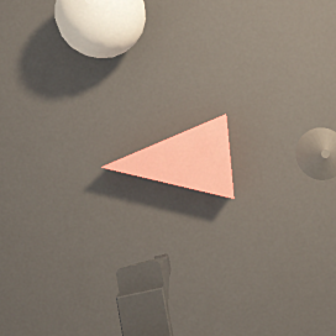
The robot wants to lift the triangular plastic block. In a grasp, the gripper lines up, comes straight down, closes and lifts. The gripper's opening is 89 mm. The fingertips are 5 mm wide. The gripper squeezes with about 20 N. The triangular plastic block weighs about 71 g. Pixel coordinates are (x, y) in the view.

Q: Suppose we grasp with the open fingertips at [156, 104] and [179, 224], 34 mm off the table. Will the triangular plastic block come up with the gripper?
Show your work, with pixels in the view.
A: Way in: clear.
Between the pads: nothing. They close 9 mm short of it.
Answer: No
